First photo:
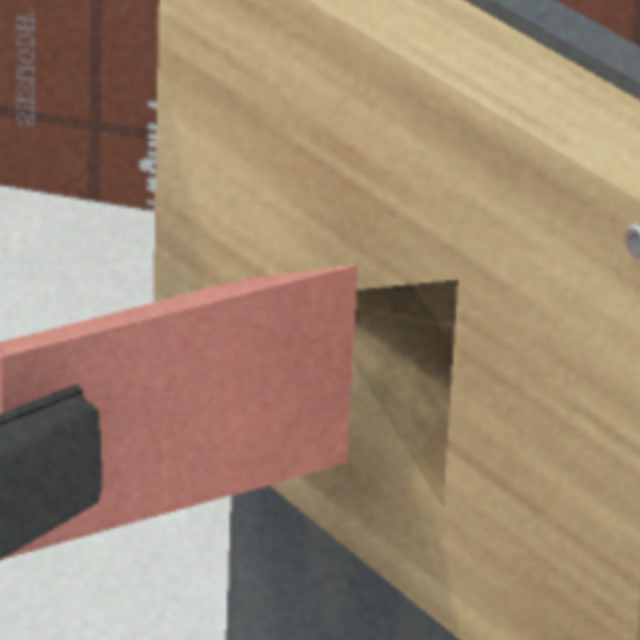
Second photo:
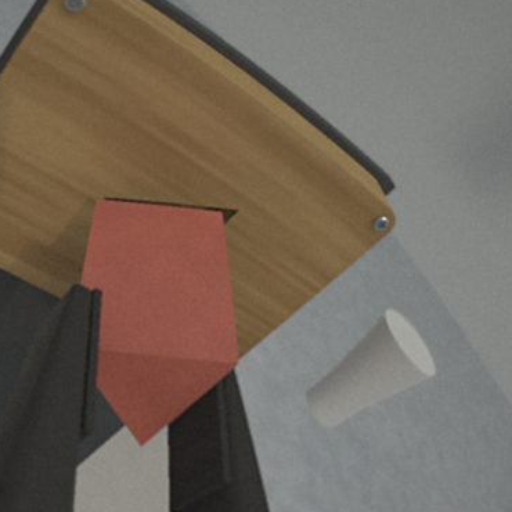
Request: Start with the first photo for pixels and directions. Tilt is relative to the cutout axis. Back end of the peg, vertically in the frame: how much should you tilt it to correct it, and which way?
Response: 2°, down
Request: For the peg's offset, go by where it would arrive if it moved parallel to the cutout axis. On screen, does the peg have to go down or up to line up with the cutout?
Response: Down
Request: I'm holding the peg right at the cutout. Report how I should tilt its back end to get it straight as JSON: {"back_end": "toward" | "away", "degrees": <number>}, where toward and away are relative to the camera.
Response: {"back_end": "toward", "degrees": 2}
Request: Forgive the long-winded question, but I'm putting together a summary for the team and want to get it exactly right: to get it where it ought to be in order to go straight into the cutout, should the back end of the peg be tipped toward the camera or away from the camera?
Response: Toward
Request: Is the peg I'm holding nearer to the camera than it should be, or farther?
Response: It's farther than it should be.
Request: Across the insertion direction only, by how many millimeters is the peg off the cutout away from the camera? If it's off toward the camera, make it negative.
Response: +3 mm
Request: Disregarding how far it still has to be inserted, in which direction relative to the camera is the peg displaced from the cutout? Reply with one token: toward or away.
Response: away
